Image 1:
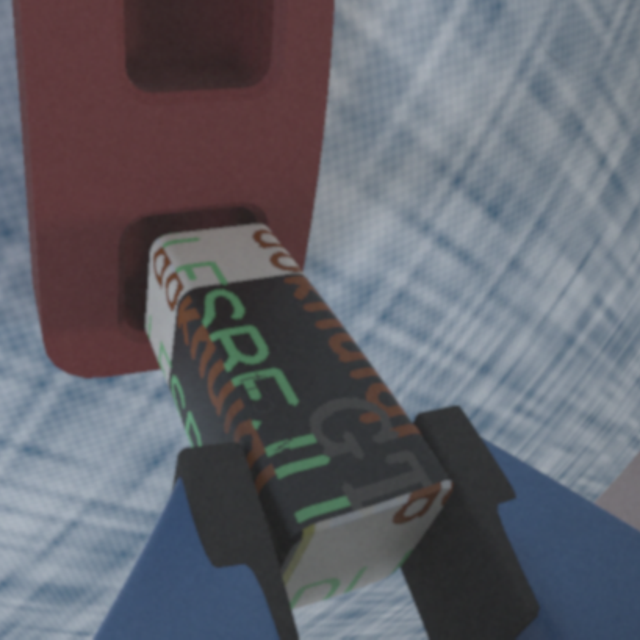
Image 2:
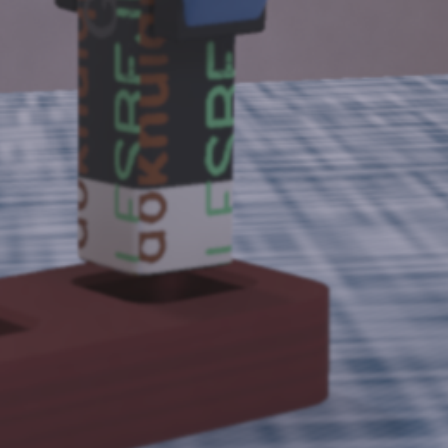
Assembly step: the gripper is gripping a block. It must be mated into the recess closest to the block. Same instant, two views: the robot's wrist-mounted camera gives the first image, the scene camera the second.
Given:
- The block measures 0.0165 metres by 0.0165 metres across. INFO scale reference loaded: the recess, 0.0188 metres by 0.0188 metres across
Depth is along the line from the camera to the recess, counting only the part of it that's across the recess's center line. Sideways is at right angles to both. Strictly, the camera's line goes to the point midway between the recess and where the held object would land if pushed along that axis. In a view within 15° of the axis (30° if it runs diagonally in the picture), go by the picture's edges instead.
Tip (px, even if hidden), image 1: (206, 281)
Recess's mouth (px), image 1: (193, 276)
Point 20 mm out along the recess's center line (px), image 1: (247, 371)
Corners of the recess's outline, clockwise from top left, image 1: (128, 222), (263, 207), (247, 322), (125, 339)
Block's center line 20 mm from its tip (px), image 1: (265, 385)
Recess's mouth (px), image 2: (163, 281)
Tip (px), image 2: (153, 261)
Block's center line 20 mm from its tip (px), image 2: (155, 115)
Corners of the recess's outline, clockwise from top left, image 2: (69, 280), (178, 260), (260, 283), (147, 304)
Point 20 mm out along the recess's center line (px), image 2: (160, 137)
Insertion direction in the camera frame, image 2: [0.04, 0.96, 0.28]
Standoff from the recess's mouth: 2.9 mm
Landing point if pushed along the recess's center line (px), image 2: (154, 281)
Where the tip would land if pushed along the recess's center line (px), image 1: (200, 269)

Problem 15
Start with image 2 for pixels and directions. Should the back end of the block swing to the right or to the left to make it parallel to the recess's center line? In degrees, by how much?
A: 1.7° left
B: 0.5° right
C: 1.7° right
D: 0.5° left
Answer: A

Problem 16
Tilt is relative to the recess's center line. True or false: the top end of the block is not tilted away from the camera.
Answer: False

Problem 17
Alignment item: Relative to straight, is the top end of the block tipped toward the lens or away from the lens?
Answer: The top end is tipped 1.8° away from the lens.

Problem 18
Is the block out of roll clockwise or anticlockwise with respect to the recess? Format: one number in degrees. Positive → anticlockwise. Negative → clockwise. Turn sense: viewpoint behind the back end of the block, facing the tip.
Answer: 0.0

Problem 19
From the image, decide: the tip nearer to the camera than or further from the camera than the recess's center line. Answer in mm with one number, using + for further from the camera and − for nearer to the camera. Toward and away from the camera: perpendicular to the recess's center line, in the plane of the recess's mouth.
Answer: +0.2

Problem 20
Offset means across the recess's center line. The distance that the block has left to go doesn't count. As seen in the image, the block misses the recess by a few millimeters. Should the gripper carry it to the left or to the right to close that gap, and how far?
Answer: To the right, 1.3 mm

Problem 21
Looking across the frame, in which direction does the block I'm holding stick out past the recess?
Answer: To the left.
